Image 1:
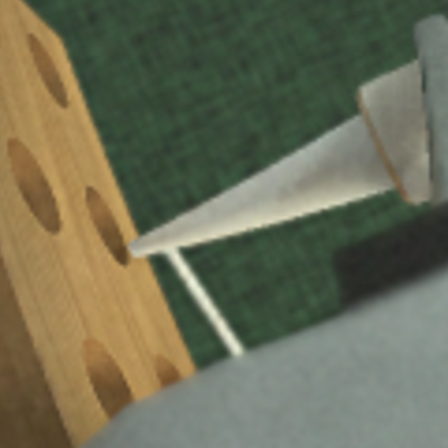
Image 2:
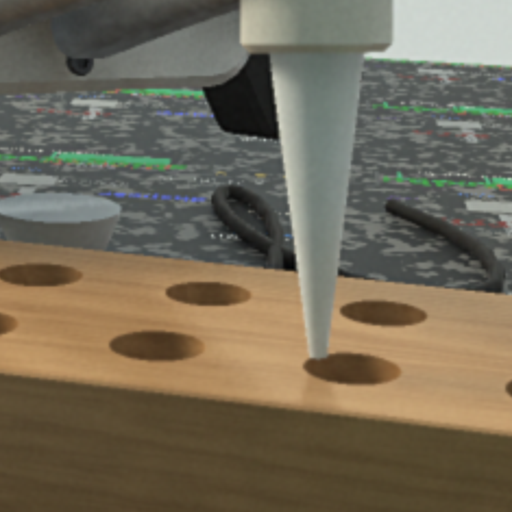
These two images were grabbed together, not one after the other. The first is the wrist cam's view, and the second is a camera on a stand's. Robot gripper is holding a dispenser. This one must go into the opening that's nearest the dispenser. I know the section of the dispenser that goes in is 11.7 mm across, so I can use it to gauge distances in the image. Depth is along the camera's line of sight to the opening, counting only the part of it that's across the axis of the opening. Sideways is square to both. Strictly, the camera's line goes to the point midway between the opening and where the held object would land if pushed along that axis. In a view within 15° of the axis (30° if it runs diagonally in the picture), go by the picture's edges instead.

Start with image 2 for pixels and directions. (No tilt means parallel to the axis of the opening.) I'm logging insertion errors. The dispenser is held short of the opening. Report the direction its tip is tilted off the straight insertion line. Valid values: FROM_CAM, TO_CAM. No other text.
TO_CAM
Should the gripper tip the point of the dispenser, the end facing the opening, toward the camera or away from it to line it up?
Away from it
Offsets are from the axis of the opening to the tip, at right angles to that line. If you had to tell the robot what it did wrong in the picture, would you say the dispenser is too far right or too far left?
I'd say it's too far left.
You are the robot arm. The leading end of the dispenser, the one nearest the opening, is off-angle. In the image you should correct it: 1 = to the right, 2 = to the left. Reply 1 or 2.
2
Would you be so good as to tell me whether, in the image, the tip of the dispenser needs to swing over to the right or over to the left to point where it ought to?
It needs to swing 4° over to the left.
